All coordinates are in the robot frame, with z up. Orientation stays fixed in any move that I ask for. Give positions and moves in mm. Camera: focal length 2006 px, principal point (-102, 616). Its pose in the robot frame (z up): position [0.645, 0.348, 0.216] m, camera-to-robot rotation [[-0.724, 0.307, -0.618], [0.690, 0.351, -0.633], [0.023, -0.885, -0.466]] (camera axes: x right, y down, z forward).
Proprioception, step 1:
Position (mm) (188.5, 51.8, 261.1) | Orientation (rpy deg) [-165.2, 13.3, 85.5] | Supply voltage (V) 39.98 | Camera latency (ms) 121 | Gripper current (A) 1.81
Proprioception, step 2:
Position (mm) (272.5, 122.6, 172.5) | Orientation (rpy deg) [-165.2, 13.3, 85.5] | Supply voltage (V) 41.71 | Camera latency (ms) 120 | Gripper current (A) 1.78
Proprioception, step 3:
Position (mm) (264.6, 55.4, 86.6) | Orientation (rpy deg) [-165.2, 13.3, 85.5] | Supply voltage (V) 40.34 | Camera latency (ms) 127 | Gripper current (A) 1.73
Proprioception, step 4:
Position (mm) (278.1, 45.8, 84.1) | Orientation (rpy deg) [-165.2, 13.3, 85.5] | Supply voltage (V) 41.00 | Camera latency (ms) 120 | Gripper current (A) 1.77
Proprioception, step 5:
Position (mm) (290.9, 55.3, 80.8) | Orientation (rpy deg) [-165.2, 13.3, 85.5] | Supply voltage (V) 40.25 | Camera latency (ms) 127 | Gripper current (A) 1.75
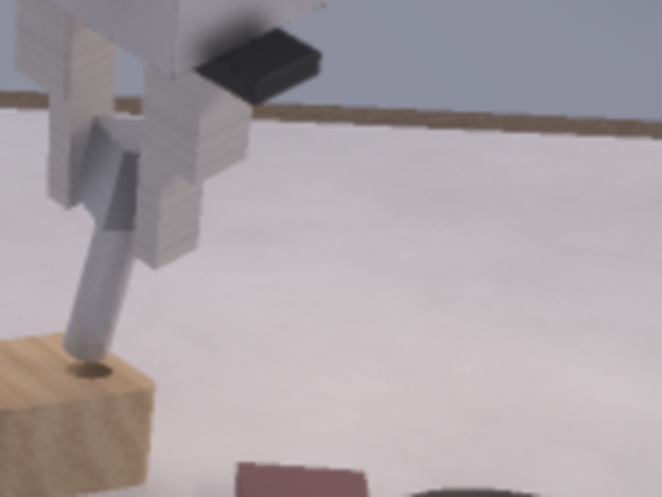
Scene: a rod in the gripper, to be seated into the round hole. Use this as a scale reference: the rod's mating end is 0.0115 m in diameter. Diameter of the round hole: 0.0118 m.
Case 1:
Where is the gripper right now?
(290.9, 55.3, 80.8)
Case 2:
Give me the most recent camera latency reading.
127 ms
